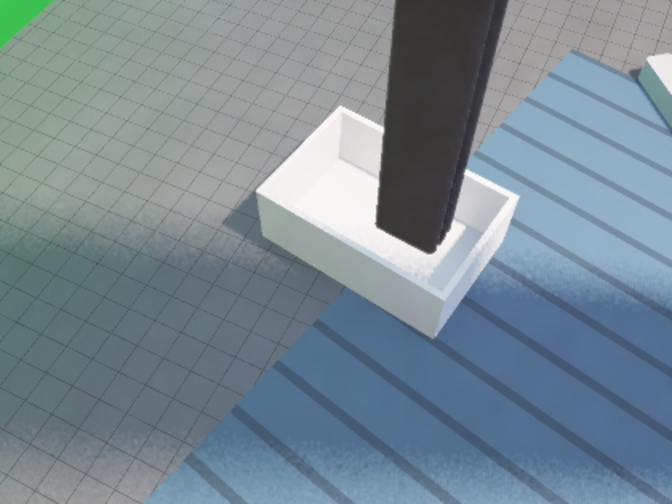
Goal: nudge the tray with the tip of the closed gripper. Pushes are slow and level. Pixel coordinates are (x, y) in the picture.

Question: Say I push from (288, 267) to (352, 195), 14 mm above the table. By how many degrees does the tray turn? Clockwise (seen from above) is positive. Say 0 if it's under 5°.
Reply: 32
